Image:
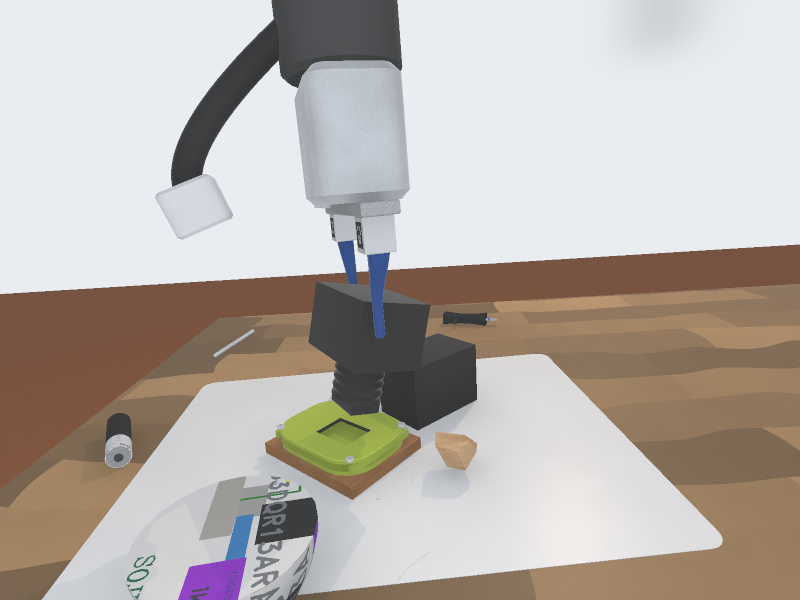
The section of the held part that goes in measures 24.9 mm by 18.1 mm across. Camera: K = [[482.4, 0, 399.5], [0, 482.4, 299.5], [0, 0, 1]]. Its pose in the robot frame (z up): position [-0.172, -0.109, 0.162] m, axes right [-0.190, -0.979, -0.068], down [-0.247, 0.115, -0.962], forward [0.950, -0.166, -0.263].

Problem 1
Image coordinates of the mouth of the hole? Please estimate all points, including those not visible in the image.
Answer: x=343, y=430
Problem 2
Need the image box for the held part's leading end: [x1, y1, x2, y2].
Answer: [332, 397, 377, 415]
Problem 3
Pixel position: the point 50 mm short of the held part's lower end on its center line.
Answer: x=366, y=323
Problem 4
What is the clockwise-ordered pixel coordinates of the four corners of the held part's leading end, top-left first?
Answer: x=332, y=399, x=357, y=397, x=377, y=413, x=350, y=415
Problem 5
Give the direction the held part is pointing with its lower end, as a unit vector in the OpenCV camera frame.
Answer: [-0.15, 0.98, 0.14]
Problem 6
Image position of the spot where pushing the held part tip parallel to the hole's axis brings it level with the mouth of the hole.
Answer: x=356, y=427
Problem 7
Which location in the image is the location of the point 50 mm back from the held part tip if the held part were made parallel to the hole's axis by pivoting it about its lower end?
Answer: x=346, y=325
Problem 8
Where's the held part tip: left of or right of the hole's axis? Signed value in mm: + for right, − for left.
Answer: 8
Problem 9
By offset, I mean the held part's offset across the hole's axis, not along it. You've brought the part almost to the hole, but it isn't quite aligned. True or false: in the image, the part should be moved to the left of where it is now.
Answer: True
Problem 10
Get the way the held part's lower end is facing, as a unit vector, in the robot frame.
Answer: [-0.08, 0.24, -0.97]
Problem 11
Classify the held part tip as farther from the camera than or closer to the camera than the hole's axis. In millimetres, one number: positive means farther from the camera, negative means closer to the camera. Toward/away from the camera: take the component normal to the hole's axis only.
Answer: 2
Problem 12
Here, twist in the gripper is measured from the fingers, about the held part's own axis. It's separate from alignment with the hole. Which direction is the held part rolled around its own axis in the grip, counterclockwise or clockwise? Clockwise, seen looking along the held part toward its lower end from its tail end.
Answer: Counterclockwise
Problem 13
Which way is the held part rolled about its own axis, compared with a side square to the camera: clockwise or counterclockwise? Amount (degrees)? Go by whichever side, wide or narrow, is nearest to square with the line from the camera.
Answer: Counterclockwise, 32°
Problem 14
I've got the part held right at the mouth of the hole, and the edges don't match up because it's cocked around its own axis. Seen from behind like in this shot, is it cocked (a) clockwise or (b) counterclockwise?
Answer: a
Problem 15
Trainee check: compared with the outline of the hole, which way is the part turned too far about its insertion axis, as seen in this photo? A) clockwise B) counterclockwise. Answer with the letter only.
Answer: A
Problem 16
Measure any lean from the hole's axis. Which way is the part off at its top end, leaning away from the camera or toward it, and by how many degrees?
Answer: Away from the camera, 5°
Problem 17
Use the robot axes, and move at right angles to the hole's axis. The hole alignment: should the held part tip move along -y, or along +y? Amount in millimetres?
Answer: +y, 8 mm
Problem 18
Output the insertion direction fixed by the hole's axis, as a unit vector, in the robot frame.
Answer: [0.00, 0.00, -1.00]
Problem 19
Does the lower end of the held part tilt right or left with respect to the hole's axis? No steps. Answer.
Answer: Left
